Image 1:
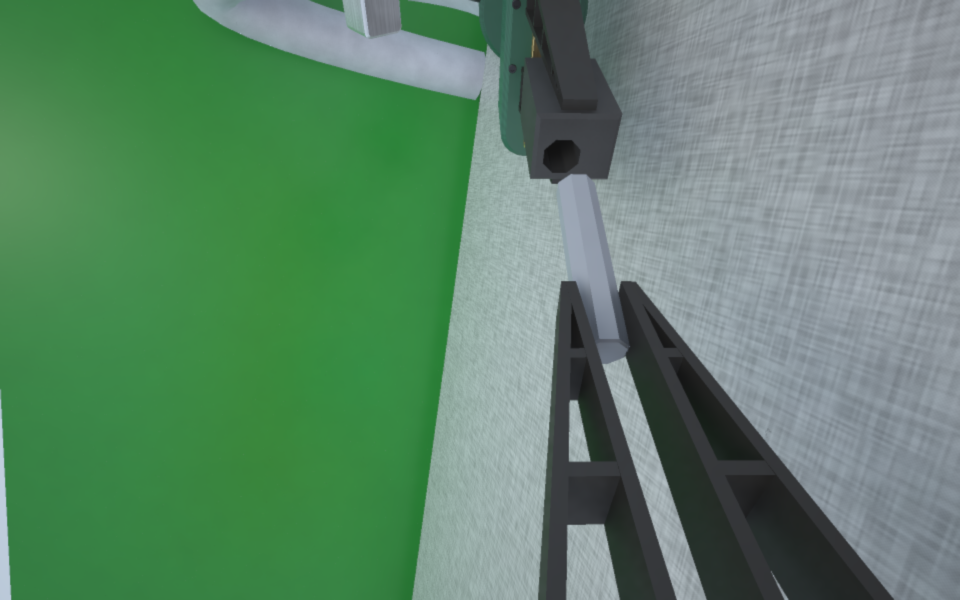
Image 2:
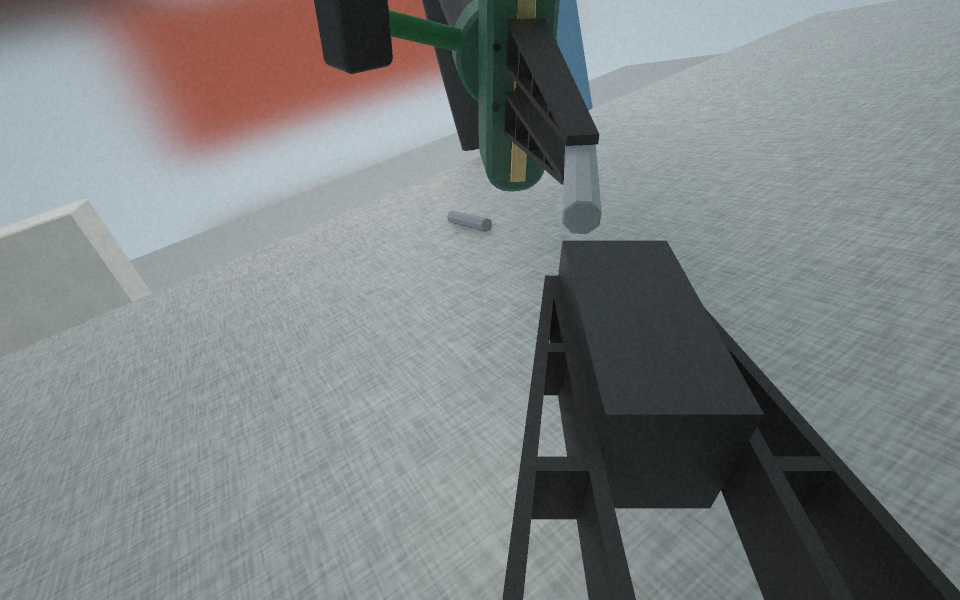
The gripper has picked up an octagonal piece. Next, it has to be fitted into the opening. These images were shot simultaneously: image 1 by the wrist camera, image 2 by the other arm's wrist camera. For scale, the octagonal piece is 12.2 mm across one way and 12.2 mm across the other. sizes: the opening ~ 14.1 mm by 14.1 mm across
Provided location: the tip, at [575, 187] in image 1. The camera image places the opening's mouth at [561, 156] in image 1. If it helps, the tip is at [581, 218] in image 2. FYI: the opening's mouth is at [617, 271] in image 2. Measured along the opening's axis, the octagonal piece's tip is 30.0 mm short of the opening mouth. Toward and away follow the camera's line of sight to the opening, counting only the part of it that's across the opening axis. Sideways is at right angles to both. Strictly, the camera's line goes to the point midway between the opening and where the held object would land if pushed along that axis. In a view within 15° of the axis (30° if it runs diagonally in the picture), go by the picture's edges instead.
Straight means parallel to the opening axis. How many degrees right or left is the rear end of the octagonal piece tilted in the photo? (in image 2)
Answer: 8° right.

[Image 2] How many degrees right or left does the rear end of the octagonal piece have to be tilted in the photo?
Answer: 8° left.

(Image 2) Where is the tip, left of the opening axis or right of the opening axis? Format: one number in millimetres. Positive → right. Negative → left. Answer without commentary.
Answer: -4.6

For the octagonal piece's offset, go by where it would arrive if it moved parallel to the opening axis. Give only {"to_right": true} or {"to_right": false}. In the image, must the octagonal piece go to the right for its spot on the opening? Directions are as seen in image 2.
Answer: {"to_right": true}
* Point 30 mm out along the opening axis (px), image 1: [572, 200]
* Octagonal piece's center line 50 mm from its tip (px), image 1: [596, 307]
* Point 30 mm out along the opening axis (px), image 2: [597, 218]
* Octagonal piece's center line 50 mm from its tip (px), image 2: [580, 157]
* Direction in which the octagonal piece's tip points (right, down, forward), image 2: [-0.15, 0.62, -0.77]
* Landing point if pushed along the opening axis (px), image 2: [599, 271]
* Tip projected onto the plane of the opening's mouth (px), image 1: [563, 144]

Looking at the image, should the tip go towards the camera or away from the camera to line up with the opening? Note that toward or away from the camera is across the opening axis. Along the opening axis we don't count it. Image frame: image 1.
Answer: Away

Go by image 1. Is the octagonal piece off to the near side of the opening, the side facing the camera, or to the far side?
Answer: near

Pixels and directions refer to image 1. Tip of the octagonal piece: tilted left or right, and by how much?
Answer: Right by 3°

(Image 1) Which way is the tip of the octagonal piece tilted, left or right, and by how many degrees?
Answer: Right, 3 degrees
